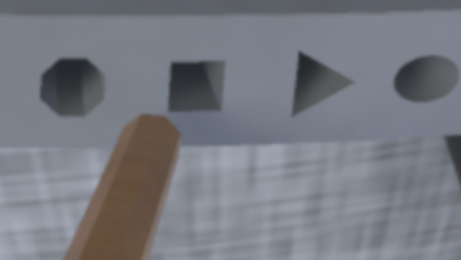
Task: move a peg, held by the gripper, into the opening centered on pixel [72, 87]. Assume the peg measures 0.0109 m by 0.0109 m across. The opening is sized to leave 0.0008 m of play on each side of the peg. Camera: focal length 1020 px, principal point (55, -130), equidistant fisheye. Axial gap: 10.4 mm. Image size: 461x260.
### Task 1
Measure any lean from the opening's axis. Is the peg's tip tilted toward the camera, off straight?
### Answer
No.

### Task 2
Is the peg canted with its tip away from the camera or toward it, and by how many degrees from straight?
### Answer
Tip away from the camera, 7°

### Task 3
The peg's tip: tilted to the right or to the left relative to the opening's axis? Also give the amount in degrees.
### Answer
right, 14°

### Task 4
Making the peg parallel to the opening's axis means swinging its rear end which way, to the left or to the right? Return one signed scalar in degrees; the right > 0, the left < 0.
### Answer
14

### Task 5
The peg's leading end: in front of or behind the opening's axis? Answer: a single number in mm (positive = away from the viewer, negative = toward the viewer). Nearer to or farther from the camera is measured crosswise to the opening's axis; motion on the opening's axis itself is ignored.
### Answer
9

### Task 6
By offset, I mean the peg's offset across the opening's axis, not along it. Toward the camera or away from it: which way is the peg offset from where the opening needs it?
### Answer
Away
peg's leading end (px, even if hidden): (151, 140)
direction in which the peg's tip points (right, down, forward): [0.23, -0.14, 0.96]
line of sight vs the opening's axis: 25°
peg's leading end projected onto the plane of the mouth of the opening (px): (145, 115)
